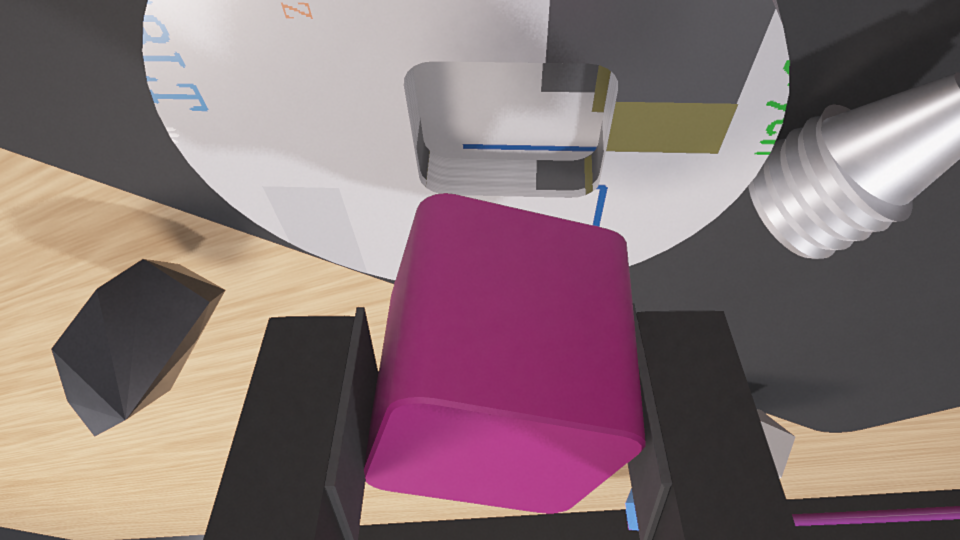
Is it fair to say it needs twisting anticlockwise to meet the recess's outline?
Yes

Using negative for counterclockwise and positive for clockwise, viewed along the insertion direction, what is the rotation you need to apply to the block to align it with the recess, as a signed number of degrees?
-16°

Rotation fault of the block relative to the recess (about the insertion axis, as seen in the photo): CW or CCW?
CW

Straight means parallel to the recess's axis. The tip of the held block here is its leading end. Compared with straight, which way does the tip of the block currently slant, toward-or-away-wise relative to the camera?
Away from the camera

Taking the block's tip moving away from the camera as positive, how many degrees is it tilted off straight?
6°

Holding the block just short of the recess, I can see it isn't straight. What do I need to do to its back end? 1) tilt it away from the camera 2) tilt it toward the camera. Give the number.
1

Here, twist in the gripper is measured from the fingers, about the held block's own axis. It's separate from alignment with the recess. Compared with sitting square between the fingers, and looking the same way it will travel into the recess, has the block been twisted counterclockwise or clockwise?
clockwise

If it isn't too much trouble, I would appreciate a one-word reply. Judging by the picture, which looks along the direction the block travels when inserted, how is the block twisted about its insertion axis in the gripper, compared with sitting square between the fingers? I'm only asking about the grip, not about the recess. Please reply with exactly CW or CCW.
CW

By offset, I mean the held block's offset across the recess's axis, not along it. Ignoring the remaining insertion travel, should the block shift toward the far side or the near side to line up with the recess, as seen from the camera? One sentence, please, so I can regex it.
It should shift toward the near side.

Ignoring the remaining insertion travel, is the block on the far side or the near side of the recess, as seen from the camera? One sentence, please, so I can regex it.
It is on the far side.

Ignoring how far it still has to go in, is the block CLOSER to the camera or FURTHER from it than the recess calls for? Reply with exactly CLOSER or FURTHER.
FURTHER
